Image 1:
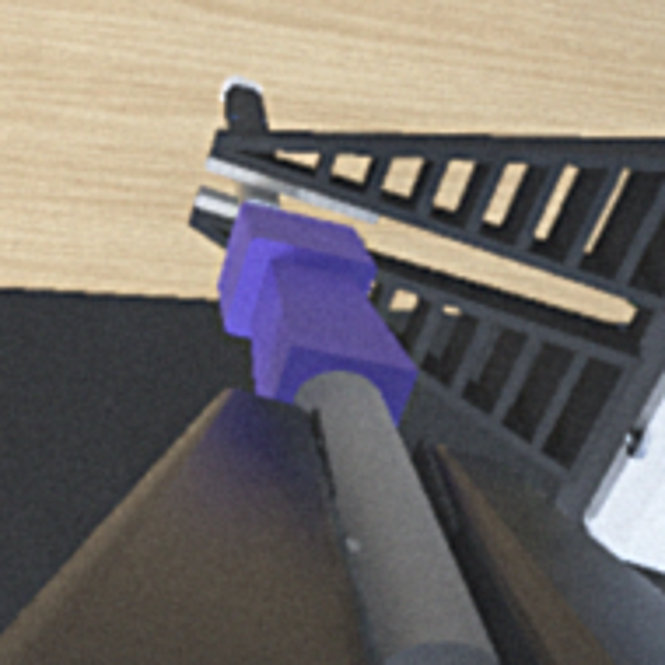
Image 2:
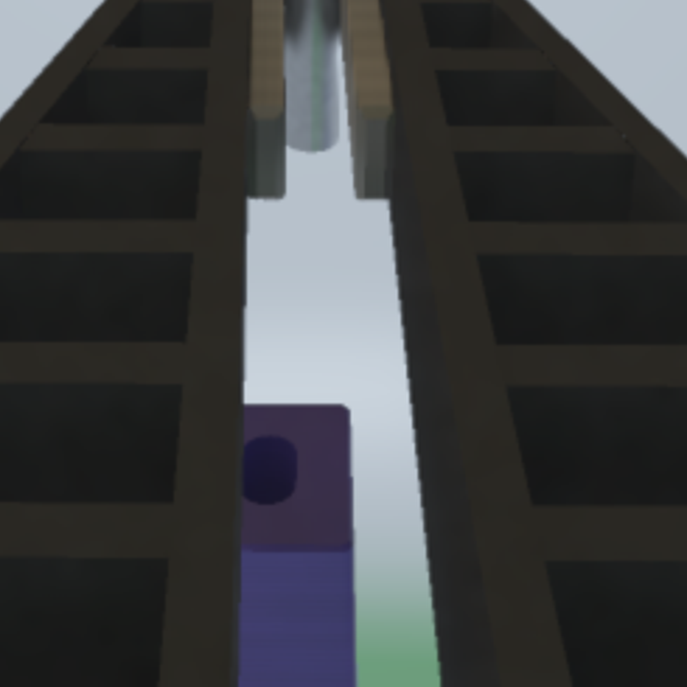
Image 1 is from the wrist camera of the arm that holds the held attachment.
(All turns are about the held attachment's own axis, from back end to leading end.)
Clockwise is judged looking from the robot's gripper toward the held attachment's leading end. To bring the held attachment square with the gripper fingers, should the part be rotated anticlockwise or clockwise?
clockwise
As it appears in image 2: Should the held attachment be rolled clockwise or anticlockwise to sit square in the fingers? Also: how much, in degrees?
2 degrees anticlockwise
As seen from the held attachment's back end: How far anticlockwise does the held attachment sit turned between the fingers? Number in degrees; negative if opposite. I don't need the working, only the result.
2
